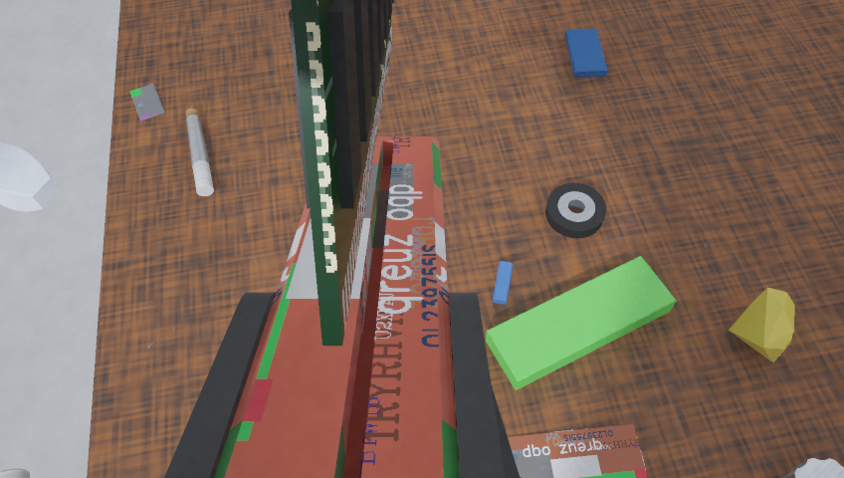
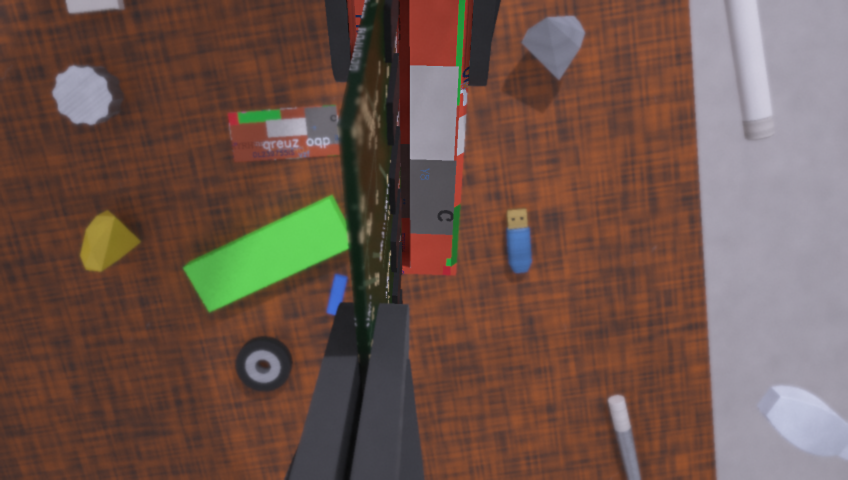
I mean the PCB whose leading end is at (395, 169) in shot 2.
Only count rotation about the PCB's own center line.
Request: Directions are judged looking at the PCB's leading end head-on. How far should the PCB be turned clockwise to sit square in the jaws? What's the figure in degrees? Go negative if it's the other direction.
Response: 0
